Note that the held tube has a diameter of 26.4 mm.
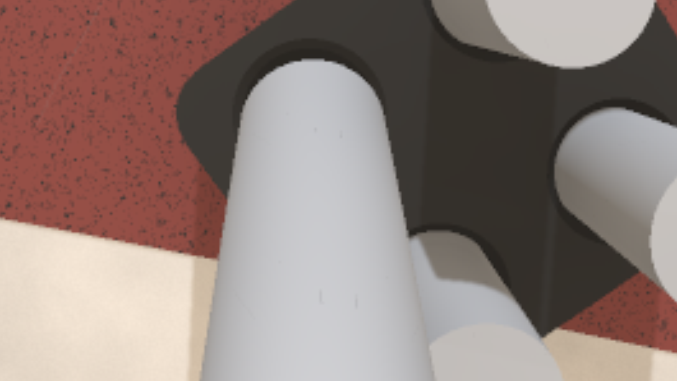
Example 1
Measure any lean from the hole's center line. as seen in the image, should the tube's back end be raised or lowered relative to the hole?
it should be raised.
